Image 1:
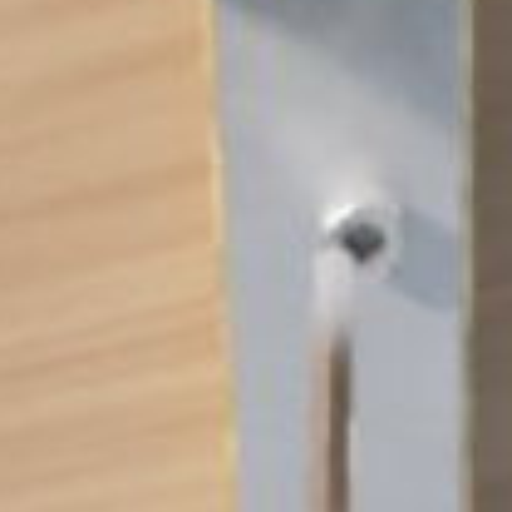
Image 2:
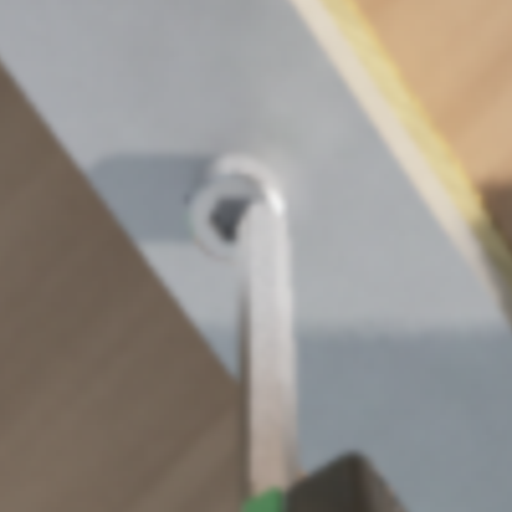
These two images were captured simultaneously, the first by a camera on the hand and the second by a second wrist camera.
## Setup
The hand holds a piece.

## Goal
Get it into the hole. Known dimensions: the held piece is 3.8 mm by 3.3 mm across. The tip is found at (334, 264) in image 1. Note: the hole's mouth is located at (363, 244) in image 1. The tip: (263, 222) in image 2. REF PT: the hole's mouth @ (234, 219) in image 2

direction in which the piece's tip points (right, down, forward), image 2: [-0.02, -0.47, 0.88]
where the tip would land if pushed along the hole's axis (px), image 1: (334, 243)
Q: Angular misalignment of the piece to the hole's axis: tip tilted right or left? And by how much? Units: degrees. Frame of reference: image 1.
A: 0.3 deg right
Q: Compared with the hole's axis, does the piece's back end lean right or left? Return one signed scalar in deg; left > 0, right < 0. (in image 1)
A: +0.3
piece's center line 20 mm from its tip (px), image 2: (265, 314)
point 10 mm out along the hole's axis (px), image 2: (234, 263)
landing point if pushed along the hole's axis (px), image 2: (262, 203)
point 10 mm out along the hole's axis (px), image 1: (364, 291)
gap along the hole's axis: 4.4 mm
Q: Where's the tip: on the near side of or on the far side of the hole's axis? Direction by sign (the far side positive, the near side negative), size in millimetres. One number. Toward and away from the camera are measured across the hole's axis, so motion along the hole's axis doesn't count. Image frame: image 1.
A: -0.1
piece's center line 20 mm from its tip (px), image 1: (331, 368)
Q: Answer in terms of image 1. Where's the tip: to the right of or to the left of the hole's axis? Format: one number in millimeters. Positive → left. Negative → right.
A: +2.7
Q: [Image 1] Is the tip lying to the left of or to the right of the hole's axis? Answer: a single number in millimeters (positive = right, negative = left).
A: -2.7
